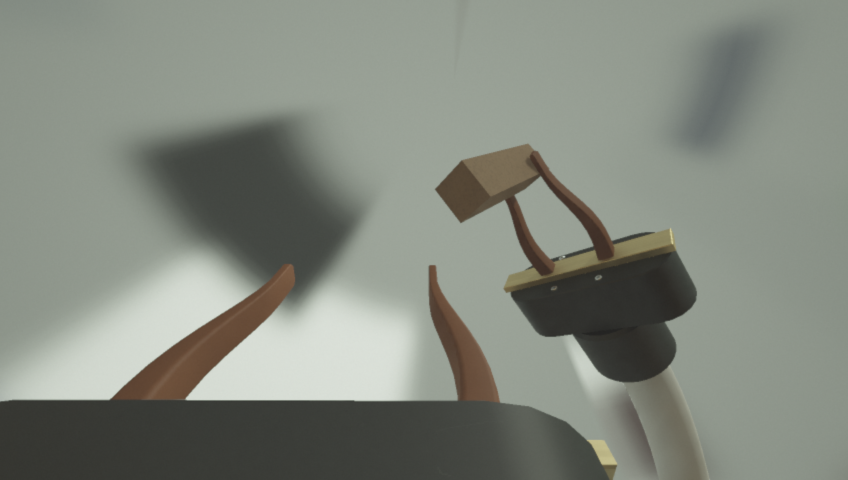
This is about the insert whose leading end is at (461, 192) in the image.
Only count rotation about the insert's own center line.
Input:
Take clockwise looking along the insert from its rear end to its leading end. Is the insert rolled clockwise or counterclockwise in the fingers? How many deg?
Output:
clockwise, 14 degrees
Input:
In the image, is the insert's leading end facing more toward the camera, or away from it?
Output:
toward
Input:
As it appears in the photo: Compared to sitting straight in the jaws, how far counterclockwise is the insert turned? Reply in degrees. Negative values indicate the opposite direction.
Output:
14
